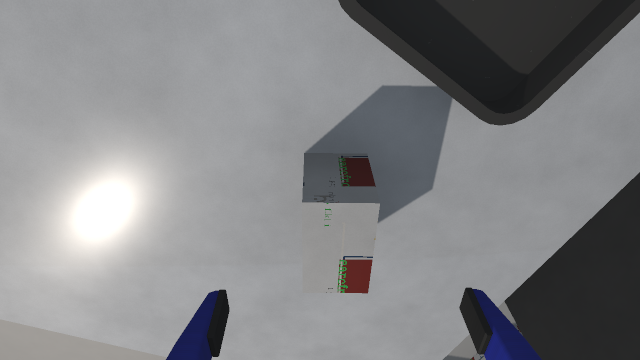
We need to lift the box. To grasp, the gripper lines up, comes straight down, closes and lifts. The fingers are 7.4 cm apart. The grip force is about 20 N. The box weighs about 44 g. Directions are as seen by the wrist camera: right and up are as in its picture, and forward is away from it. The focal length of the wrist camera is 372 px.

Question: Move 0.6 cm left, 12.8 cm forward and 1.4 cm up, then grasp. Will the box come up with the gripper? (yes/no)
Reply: yes
